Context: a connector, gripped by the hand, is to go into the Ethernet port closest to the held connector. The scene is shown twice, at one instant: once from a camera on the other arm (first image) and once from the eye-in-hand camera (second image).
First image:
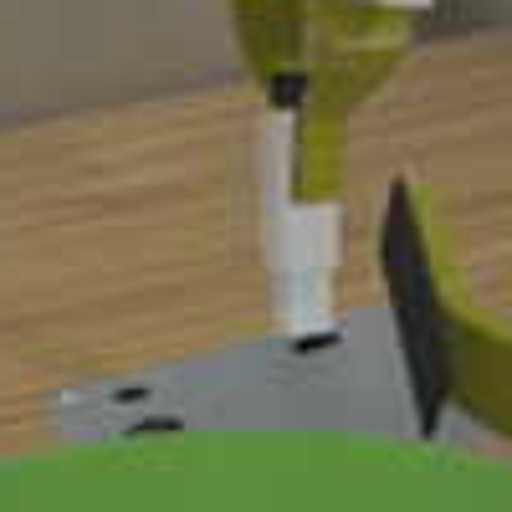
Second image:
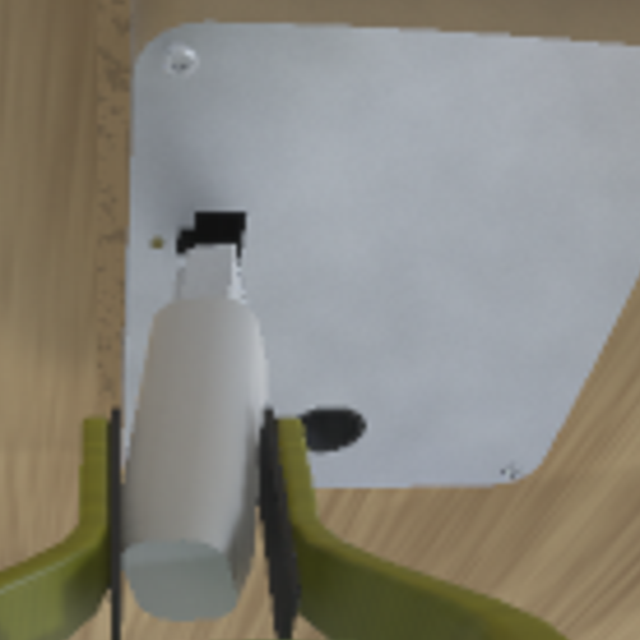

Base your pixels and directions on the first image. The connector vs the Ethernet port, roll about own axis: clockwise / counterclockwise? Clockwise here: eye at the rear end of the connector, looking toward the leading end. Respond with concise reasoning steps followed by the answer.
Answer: Across its leading end, its midline runs from (283, 334) to (322, 327)
Matched to the Ethernet port, that would run from (280, 333) to (325, 328)
So it's rolled about 15° counterclockwise
So: counterclockwise
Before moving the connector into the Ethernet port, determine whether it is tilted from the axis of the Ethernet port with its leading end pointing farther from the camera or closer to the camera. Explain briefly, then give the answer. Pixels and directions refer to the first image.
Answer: If it were straight, the connector would be seen about 67° from end-on
It's seen about 78° from end-on
Its rear end leans 78 - 67 = 11° farther from the camera, so its leading end points closer to the camera
So: closer
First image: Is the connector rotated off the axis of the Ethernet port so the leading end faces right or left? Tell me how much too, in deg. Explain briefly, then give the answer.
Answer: Leading end at (303, 330)
50 mm back along its center line: (295, 124)
If it were straight, that would be at (272, 132)
The difference has a component of 24.0 px right
At about 4.26 px/mm, that's 24.0 / 4.26 = 5.6 mm
Its rear end leans asin(5.6 / 50) = 6° that way, so its leading end points left
So: left, 6°
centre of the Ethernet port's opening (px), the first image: (315, 343)
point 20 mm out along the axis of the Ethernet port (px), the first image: (304, 267)
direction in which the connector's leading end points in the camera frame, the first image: [0.05, 1.00, 0.01]
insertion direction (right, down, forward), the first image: [0.19, 0.96, 0.19]
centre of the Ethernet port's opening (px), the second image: (217, 242)
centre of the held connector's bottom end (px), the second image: (219, 277)
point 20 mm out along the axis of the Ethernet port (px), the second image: (226, 352)
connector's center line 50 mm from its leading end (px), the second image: (183, 556)
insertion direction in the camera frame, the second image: [-0.01, -0.77, 0.64]
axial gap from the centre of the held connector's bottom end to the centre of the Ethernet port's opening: 4.3 mm
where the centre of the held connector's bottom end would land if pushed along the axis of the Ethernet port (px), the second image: (217, 255)
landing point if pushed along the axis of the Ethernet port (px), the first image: (305, 346)
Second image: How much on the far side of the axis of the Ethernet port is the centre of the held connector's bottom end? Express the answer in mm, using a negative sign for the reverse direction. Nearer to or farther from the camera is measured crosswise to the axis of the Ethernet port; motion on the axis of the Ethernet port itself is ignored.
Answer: 2.7
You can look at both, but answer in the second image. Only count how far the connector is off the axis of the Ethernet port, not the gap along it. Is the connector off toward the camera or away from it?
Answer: away
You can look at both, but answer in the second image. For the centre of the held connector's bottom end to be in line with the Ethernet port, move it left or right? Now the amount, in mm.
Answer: right, 0.2 mm
